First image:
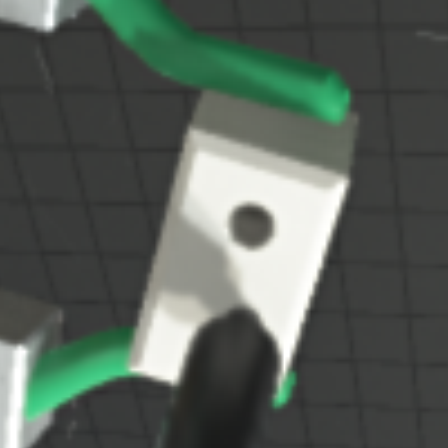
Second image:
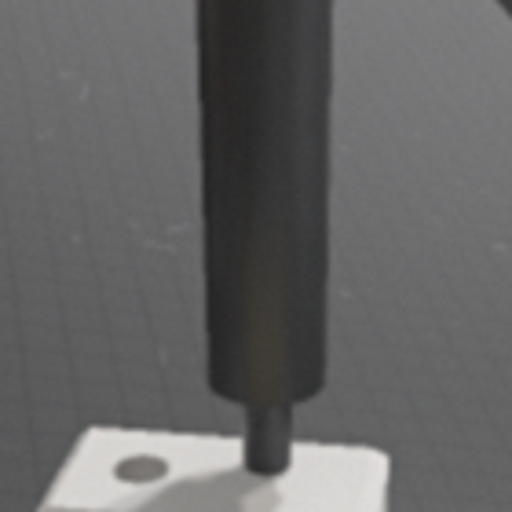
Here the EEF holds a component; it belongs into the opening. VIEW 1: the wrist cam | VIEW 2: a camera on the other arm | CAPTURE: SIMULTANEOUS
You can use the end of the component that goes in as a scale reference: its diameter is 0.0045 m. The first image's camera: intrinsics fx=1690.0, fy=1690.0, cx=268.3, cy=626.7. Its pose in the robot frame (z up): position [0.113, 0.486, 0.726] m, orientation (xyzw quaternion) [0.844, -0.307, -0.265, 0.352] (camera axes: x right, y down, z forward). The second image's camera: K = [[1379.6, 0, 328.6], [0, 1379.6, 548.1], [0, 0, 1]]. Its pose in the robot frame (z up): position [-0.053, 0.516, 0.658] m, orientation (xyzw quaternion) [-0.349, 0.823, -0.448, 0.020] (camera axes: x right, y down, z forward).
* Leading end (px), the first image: (243, 324)
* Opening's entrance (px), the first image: (250, 226)
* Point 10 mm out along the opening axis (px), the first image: (239, 266)
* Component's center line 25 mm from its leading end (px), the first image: (214, 438)
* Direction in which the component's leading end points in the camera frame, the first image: [0.10, -0.59, 0.80]
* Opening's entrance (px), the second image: (140, 468)
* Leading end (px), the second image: (267, 464)
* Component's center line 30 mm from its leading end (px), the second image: (265, 131)
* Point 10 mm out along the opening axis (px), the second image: (134, 367)
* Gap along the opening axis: 0.1 mm
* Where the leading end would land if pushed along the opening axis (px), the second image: (267, 466)
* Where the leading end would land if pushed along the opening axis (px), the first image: (243, 323)

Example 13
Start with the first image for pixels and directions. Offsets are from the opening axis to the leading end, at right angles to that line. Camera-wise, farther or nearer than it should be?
Farther

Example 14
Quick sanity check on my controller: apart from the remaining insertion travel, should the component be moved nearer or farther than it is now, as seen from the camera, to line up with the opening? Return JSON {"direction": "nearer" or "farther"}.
{"direction": "nearer"}

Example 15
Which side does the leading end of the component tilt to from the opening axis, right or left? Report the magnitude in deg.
0 degrees

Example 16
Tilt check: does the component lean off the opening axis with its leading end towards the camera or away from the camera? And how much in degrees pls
0 degrees

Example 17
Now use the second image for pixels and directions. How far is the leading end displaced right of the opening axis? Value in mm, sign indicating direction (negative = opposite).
11.4
